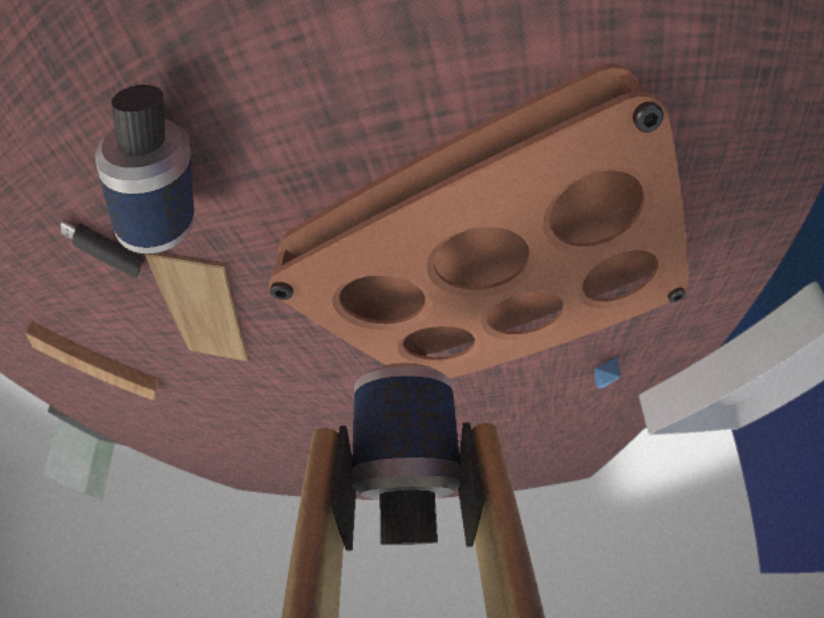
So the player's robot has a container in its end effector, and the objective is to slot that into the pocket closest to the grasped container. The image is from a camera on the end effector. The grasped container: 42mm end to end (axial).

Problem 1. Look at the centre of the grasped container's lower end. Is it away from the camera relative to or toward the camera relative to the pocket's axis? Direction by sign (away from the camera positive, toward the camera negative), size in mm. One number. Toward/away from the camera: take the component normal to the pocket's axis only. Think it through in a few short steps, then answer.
Leading end at (403, 381), pocket at (382, 305)
Gap along the axis ≈ 26.7 mm
Pushed straight in, it lands at (403, 298)
Its miss has a component of 7.9 px toward the camera
Scale that way ≈ 1.86 px/mm
Offset = 7.9 / 1.86 = 4.2 mm
So: -4.2
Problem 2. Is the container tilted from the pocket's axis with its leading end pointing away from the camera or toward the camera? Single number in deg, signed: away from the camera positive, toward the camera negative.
3
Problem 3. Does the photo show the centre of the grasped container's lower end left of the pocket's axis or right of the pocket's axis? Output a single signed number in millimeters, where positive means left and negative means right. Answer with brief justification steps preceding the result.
Leading end at (403, 381), pocket at (382, 305)
Gap along the axis ≈ 26.7 mm
Pushed straight in, it lands at (403, 298)
Its miss has a component of 21.2 px right
Scale that way ≈ 3.33 px/mm
Offset = 21.2 / 3.33 = 6.4 mm
So: -6.4
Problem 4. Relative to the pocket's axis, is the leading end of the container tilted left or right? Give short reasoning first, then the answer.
Leading end at (403, 381)
30 mm back along its center line: (407, 494)
If it were straight, that would be at (403, 495)
The difference has a component of 3.6 px right
At about 4.37 px/mm, that's 3.6 / 4.37 = 0.8 mm
Its back end leans asin(0.8 / 30) = 2° that way, so its leading end points left
So: left
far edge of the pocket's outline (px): (382, 327)
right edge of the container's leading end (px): (443, 380)
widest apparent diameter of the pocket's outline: 87 px
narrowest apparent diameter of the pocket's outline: 48 px
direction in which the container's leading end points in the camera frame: [-0.04, -0.71, 0.70]
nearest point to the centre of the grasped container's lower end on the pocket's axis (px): (379, 387)
